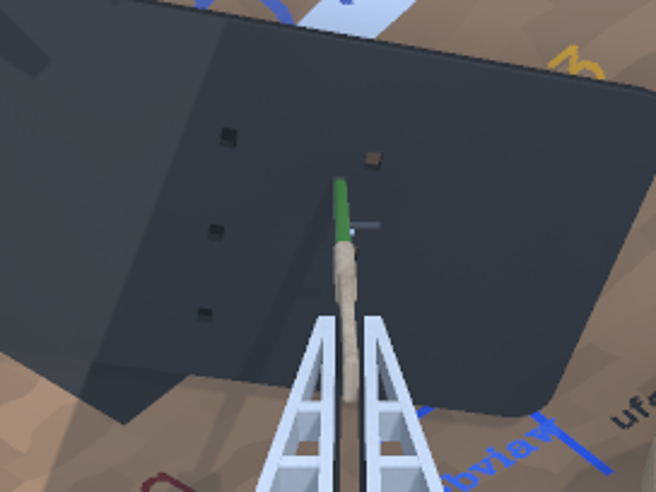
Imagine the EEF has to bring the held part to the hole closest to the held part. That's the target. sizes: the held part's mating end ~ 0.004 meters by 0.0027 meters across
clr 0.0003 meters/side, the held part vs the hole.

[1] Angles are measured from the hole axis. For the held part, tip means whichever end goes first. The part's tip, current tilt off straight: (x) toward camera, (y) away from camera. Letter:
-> y
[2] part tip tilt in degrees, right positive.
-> -2
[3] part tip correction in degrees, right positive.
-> 2
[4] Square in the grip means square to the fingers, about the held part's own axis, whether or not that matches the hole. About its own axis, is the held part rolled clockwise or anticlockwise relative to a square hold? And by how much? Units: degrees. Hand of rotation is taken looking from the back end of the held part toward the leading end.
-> Can't tell exactly from this view: probably between 23° clockwise and 12° anticlockwise. I'd look again from closer, or from another side.
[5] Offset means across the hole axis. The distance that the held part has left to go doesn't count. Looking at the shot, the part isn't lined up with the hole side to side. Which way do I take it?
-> Right
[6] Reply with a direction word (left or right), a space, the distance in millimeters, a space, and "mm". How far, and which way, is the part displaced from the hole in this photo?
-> left 7.0 mm
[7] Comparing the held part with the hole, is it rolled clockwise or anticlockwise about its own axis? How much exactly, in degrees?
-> Hard to tell from this view: probably between 4° anticlockwise and 39° anticlockwise. I'd look again from closer, or from another side.
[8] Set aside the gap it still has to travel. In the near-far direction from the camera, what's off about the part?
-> It's too far from the camera.
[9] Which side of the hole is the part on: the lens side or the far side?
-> the far side
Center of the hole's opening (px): (373, 161)
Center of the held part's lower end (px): (339, 184)
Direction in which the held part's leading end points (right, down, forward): [-0.03, -0.49, 0.87]
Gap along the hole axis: 1.4 mm
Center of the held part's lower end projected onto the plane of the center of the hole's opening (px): (339, 180)
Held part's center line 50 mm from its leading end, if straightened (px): (337, 351)
